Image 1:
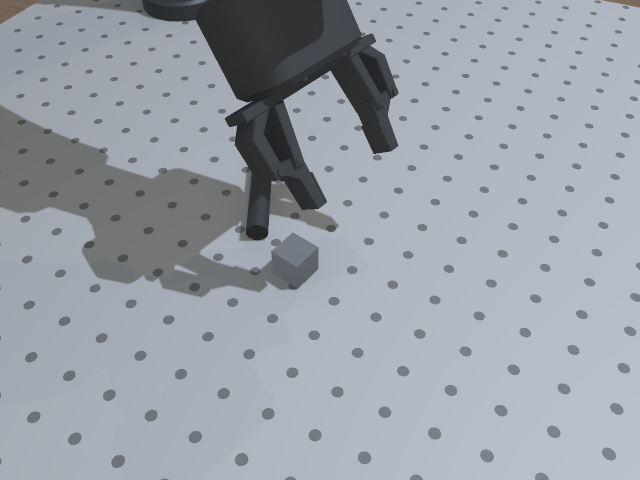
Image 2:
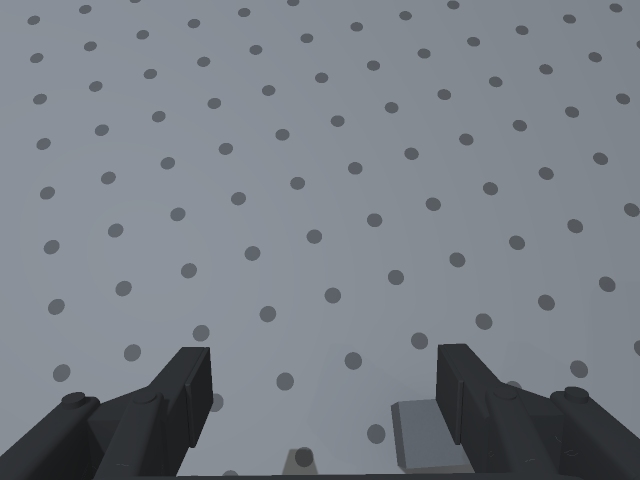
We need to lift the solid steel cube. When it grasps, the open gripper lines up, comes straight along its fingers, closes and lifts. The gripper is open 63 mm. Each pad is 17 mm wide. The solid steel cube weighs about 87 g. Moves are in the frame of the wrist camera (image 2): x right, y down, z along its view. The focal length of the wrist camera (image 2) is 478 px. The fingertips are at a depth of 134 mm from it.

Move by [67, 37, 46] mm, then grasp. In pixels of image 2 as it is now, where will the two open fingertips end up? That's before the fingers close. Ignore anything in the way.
[416, 439] and [584, 437]

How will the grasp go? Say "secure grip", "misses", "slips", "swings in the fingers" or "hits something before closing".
hits something before closing
